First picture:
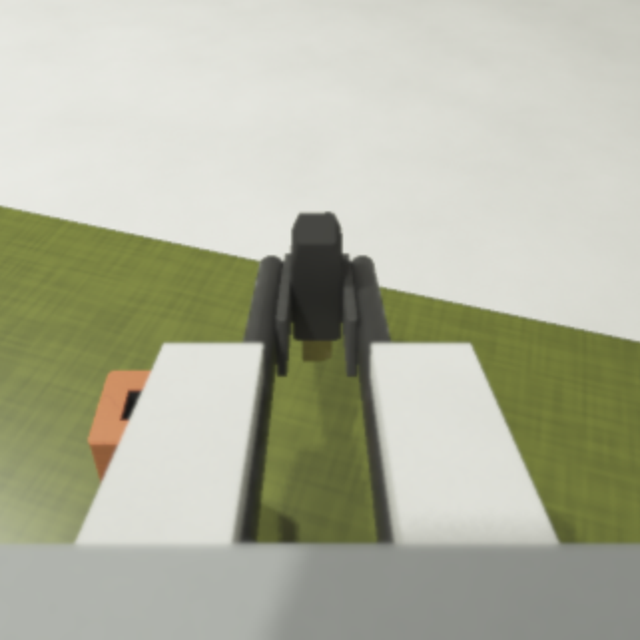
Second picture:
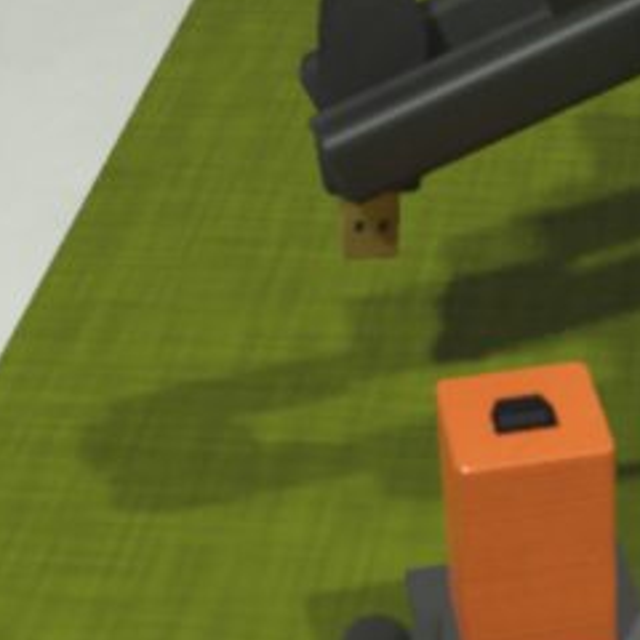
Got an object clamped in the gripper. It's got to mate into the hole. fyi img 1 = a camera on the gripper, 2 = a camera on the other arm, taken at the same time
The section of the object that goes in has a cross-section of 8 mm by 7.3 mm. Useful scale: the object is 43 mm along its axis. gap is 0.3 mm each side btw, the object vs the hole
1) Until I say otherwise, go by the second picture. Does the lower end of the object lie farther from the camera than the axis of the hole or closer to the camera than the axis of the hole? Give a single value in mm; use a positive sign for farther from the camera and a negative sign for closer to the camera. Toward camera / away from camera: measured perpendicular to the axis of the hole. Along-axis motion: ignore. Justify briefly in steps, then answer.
The second picture: tip at [367, 246], hole at [522, 413]
The first picture: tip at [317, 349], hole at [140, 404]
Let g be the gap along the axis, d the offset away from the second picture's camera, and s the offset to the right in the second picture
s ≈ -19.7 mm
In the second picture it looks 25.3 mm out along the axis: 0.79 g + 0.61 d + 0.03 s = 25.3
In the first picture it looks 44.3 mm across the axis (right is positive): 0.89 d - 0.46 s = 44.3
Solving: g = 2.2 mm, d = 39.6 mm
Final answer: 39.6
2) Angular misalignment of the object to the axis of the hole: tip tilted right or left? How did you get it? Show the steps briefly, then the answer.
Tip at [367, 246]
30 mm back along its center line: [371, 61]
If it were straight, that would be at [350, 63]
The difference has a component of 20.8 px right
At about 7.31 px/mm, that's 20.8 / 7.31 = 2.8 mm
Its top leans asin(2.8 / 30) = 5° that way, so its tip points left
Final answer: left
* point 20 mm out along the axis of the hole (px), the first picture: [127, 346]
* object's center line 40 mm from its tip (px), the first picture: [316, 235]
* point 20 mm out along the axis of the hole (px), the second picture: [517, 287]
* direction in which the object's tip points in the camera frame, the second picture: [-0.07, 0.82, 0.56]
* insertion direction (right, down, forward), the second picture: [0.02, 0.81, 0.58]
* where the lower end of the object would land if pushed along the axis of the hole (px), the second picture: [368, 257]
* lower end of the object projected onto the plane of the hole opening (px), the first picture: [317, 354]
